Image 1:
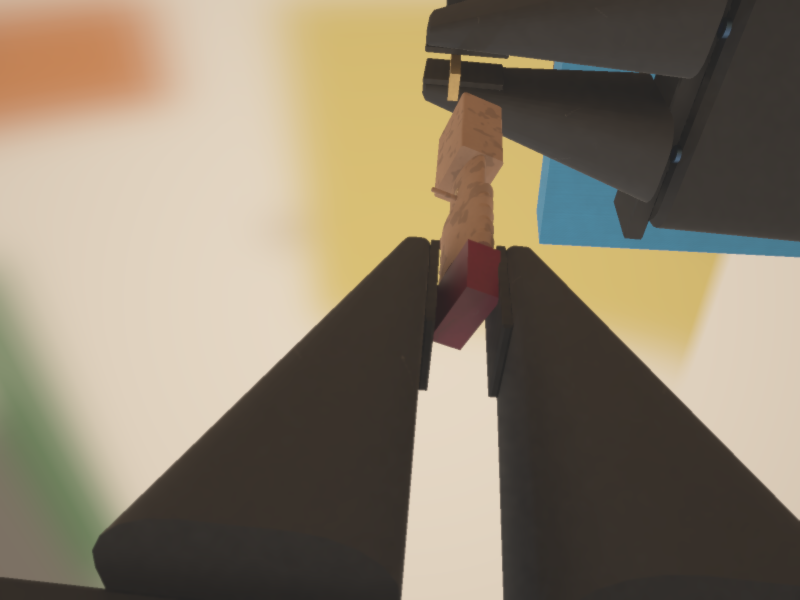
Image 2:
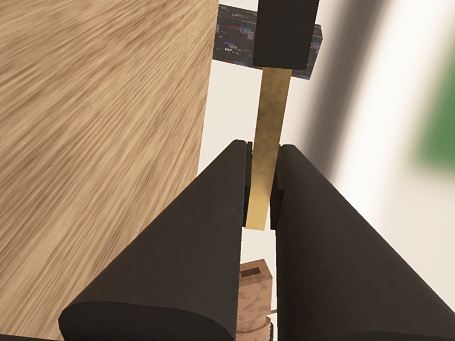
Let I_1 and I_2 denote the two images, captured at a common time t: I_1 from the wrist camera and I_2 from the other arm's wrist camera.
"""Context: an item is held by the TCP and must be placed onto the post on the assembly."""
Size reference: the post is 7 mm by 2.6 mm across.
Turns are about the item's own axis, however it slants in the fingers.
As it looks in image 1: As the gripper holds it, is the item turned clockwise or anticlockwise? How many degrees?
Clockwise, 19°
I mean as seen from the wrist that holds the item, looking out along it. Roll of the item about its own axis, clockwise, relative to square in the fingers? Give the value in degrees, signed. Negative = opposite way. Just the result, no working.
19
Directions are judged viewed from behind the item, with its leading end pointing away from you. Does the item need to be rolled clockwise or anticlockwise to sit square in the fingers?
Anticlockwise
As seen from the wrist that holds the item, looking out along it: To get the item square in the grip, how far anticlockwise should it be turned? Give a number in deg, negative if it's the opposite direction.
19
